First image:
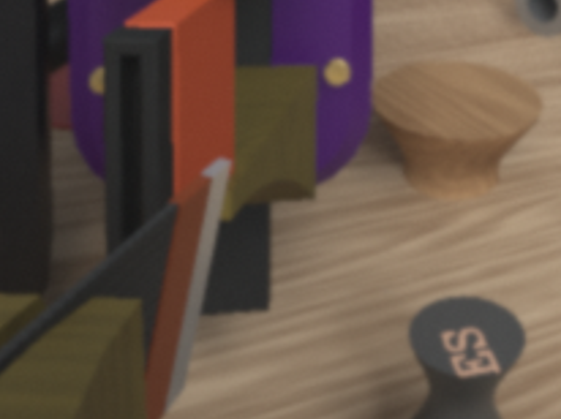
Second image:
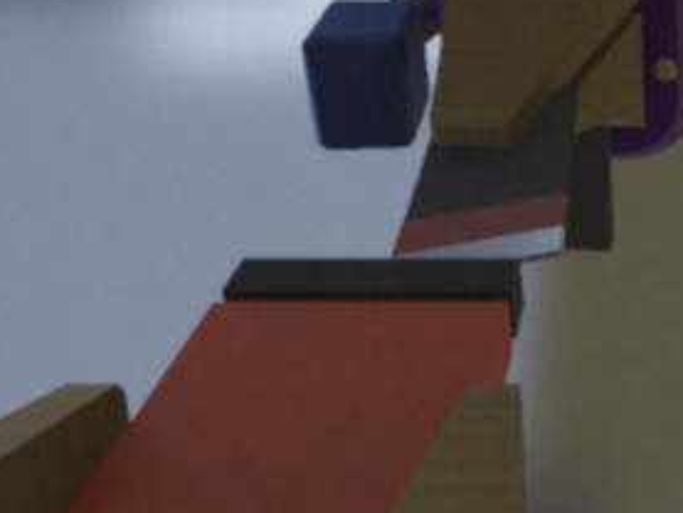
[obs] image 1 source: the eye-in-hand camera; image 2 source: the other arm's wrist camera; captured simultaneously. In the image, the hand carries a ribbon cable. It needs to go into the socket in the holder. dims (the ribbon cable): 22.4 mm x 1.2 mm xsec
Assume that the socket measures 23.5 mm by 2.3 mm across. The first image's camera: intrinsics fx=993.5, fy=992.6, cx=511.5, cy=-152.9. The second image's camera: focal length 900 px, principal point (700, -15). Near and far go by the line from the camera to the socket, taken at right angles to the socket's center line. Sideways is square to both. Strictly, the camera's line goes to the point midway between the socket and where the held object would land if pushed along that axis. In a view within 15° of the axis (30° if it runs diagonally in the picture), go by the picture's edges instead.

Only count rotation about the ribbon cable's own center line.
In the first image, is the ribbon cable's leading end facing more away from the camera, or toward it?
Away
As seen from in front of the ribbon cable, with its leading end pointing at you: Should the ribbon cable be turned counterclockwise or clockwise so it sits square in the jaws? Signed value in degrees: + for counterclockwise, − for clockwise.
-10.9
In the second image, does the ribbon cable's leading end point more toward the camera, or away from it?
Toward
